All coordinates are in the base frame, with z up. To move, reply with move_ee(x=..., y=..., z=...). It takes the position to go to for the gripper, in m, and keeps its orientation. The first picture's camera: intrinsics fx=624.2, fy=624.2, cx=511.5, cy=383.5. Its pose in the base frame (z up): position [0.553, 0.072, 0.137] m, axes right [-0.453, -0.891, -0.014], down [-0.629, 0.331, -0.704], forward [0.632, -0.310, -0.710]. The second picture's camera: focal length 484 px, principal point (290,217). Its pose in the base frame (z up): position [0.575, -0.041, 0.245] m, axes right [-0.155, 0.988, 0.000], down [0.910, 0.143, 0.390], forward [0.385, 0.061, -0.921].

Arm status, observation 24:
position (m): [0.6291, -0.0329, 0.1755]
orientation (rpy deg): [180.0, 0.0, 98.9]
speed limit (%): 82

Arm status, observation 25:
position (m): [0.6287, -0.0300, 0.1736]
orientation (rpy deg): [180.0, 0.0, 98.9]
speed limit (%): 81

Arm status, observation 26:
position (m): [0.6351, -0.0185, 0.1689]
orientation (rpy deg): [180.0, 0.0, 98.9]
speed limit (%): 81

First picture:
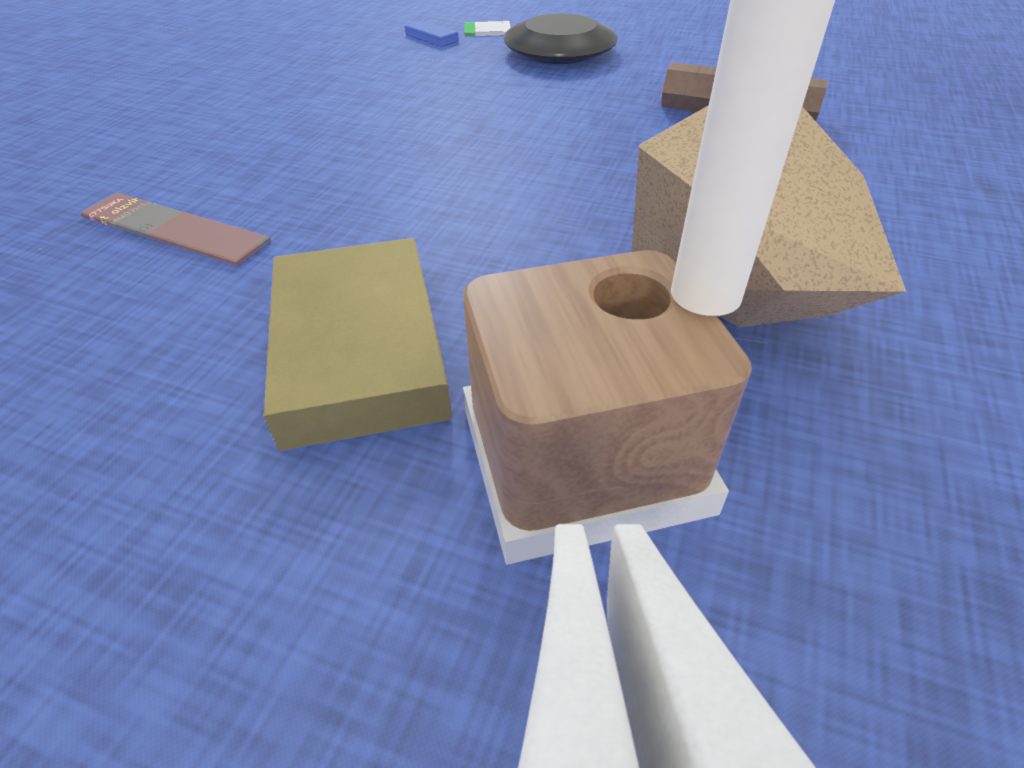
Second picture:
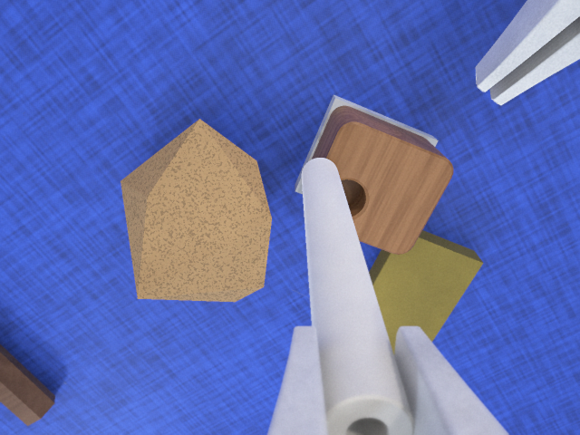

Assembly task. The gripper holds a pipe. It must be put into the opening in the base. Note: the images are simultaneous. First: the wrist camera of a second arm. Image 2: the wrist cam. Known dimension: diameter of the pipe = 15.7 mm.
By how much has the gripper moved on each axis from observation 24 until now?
[0.0060, 0.0144, -0.0066]
